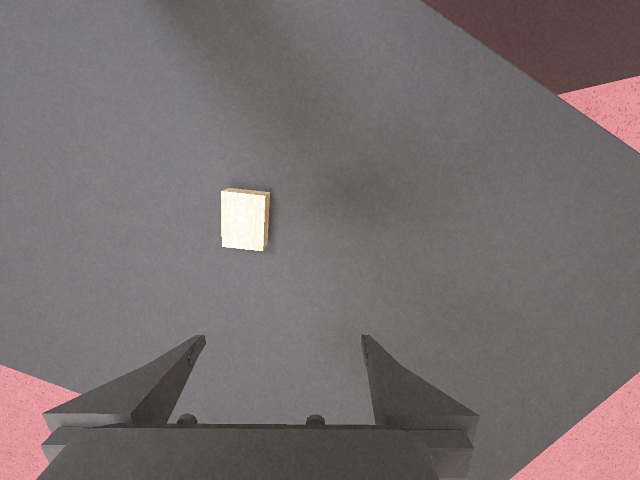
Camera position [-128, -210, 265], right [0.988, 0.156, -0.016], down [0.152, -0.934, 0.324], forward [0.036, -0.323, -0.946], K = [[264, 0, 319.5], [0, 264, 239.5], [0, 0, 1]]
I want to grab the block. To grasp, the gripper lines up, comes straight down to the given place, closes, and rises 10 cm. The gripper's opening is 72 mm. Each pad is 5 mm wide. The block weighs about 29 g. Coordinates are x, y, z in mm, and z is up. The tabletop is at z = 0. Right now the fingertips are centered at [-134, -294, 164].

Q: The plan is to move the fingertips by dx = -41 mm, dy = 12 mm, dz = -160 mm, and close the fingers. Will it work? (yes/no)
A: no

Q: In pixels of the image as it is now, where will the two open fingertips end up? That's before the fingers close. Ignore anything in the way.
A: [232, 217] and [302, 216]
